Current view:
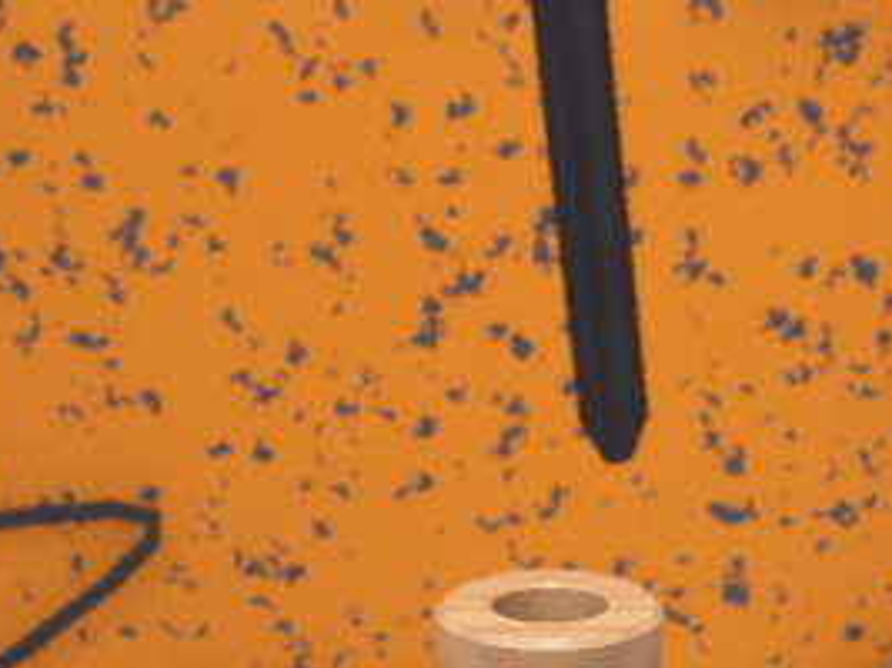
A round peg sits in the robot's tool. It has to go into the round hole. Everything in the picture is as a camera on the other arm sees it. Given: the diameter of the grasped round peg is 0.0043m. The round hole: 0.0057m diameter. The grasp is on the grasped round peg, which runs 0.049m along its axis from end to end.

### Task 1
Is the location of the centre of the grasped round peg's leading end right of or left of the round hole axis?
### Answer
right

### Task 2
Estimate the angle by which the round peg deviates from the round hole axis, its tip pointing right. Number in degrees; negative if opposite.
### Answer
+7

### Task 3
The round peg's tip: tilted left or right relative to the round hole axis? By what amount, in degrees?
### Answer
7 degrees right

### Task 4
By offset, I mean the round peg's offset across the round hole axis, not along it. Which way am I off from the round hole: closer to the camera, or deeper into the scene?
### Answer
Deeper into the scene.

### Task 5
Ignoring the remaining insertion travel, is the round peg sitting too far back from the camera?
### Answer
Yes.

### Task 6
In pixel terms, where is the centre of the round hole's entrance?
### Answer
(549, 602)

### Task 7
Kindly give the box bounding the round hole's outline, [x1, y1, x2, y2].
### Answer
[491, 584, 608, 622]

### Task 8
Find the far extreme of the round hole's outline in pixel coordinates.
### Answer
(551, 584)

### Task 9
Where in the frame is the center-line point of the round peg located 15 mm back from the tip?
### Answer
(591, 207)

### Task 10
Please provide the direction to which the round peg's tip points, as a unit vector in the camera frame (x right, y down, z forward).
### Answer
[0.12, 0.90, 0.42]

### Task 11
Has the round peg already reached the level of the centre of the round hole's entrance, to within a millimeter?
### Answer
yes

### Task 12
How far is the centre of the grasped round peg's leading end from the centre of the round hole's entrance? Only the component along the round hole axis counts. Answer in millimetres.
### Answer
0.3 mm

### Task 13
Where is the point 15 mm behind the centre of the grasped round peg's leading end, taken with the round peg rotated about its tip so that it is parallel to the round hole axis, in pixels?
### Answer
(621, 205)

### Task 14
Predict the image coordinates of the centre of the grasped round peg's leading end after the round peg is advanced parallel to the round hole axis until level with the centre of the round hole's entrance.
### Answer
(618, 464)

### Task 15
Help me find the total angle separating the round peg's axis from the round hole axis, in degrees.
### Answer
7
